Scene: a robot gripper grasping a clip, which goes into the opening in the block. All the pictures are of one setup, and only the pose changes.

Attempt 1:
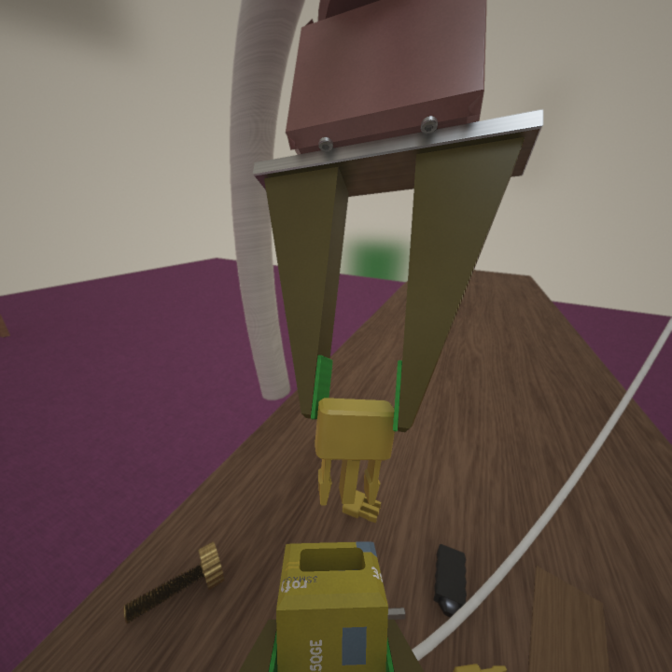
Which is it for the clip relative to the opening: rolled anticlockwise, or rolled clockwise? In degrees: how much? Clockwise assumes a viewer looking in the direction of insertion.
Anticlockwise, 5 deg
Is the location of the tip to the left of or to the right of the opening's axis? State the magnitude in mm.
Right, 4 mm
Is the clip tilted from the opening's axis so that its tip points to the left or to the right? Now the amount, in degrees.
Left, 6 deg
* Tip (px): (346, 496)
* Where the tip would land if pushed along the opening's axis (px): (345, 549)

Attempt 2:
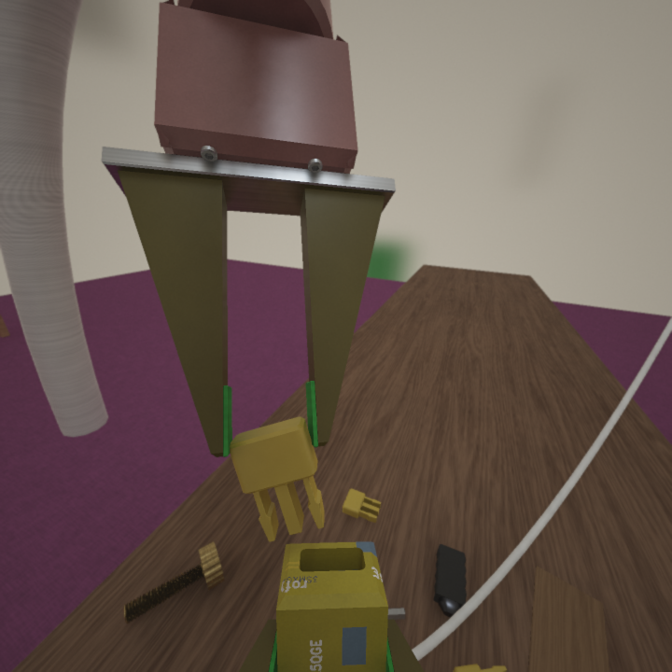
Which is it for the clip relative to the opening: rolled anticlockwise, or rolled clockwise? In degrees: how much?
Clockwise, 2 deg
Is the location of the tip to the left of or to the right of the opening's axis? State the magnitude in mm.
Left, 11 mm
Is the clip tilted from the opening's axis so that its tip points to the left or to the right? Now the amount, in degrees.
Right, 16 deg
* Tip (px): (297, 526)
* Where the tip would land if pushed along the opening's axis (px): (297, 561)

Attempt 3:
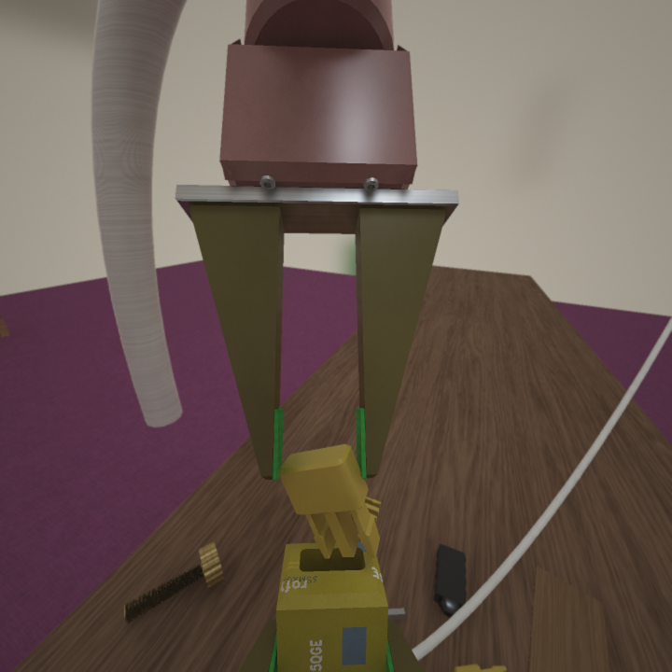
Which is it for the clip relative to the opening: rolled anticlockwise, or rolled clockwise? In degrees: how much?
Clockwise, 23 deg
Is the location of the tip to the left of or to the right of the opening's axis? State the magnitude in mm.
Right, 6 mm
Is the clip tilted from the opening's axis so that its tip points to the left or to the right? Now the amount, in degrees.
Right, 22 deg
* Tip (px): (352, 548)
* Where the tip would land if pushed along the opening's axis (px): (351, 564)

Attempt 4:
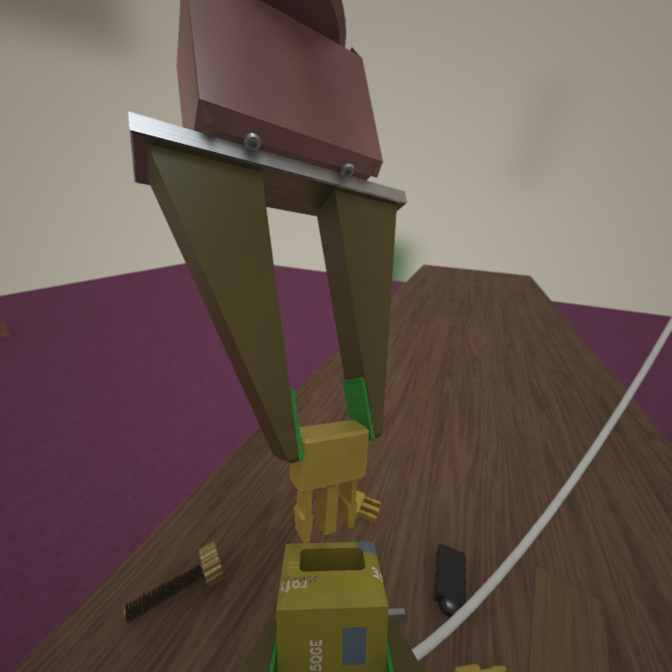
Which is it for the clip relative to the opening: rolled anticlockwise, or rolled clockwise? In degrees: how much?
Anticlockwise, 26 deg
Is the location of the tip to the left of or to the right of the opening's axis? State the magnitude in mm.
Left, 2 mm
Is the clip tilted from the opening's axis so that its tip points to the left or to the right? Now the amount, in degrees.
Left, 3 deg
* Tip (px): (325, 526)
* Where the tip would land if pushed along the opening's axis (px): (324, 559)

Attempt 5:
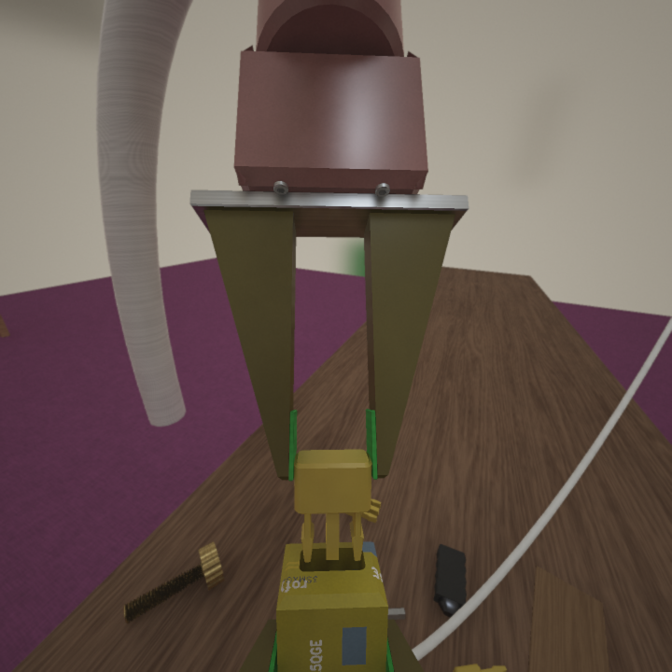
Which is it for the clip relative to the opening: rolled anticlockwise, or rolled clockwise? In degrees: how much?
0 deg
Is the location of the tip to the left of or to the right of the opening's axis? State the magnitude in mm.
0 mm
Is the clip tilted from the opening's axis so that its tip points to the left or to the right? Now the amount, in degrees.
0 deg
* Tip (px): (332, 551)
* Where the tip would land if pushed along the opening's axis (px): (332, 559)

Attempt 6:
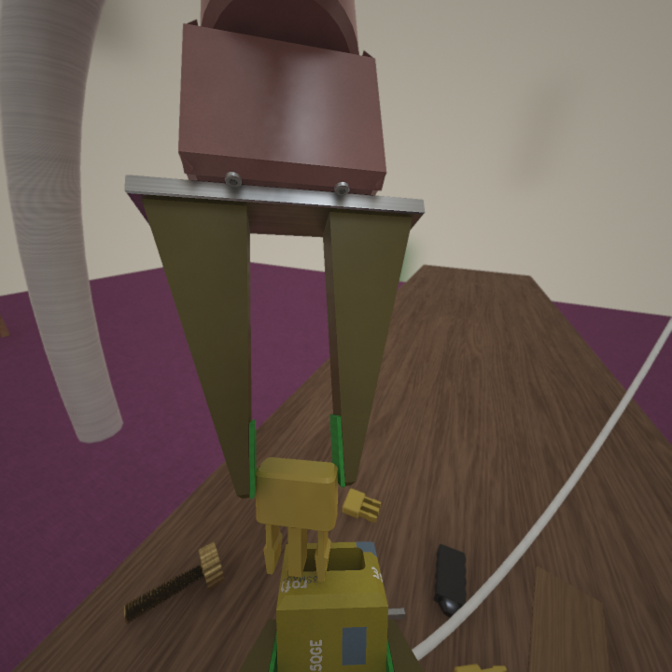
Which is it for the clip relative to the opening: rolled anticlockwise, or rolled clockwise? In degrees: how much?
Clockwise, 11 deg
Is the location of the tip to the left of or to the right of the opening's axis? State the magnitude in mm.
Left, 11 mm
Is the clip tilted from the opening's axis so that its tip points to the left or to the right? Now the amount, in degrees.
0 deg
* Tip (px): (298, 567)
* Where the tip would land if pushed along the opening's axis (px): (298, 572)

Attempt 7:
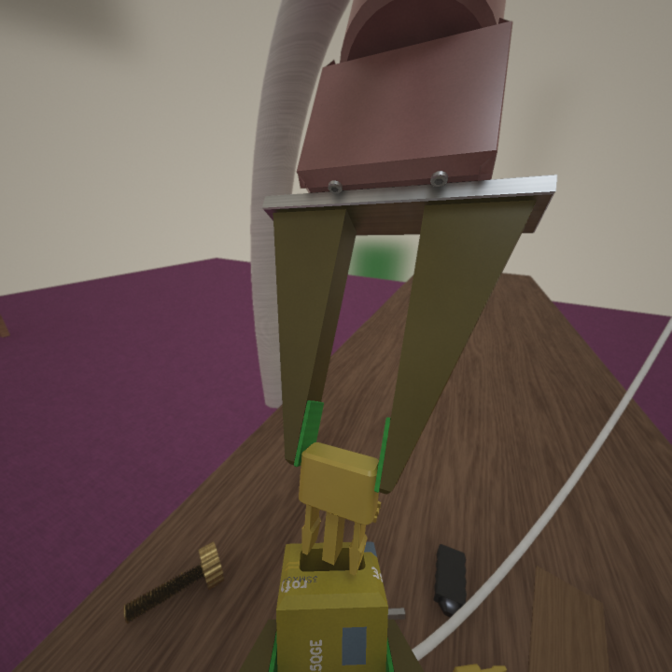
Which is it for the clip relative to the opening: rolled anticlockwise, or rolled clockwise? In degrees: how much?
Clockwise, 25 deg
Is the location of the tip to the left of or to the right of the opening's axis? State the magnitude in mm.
0 mm
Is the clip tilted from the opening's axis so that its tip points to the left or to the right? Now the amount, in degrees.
Left, 5 deg
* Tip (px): (332, 555)
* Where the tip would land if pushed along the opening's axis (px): (332, 567)

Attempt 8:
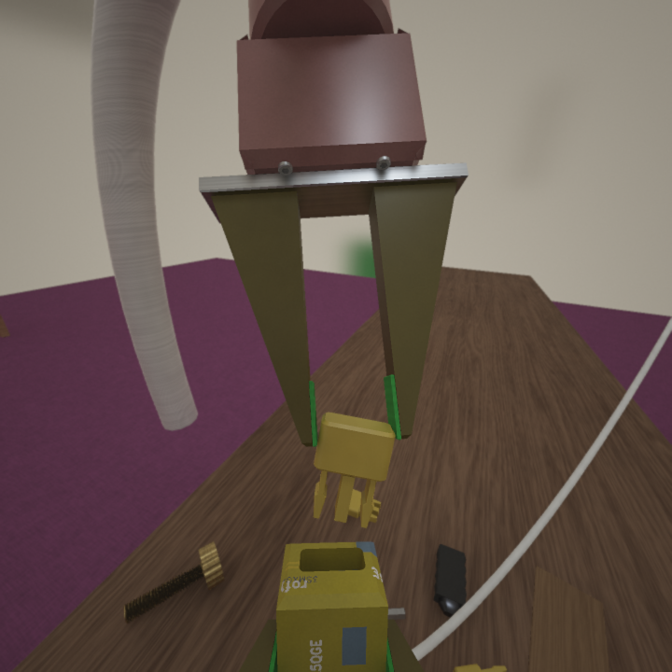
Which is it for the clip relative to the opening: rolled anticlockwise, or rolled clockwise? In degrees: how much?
Clockwise, 5 deg
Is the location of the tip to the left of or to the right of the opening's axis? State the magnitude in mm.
Right, 3 mm
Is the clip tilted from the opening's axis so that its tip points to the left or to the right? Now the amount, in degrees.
Left, 10 deg
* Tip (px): (340, 515)
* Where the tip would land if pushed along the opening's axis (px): (339, 548)
